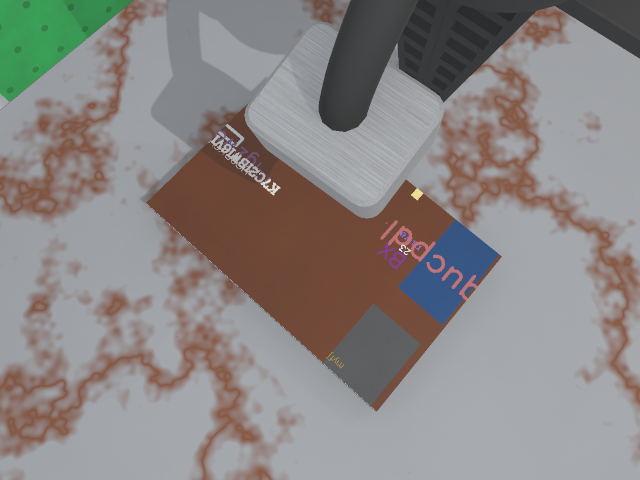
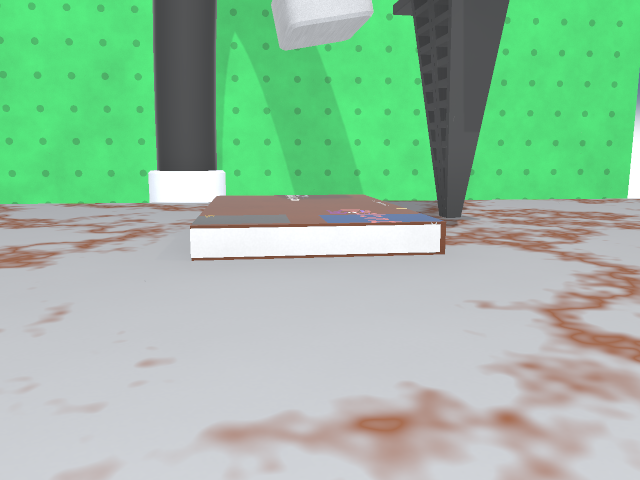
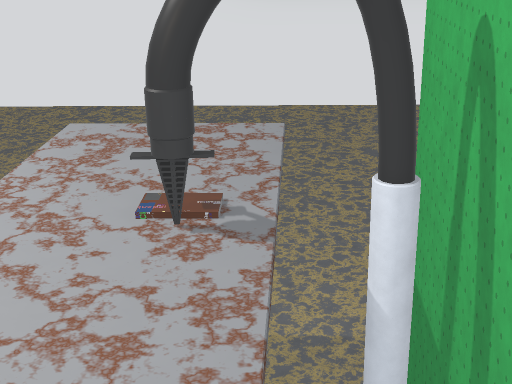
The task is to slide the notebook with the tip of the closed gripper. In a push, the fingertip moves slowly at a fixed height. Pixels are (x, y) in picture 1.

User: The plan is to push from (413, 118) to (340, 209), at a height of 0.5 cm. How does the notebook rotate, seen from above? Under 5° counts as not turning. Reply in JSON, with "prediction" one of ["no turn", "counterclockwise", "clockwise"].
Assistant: {"prediction": "no turn"}
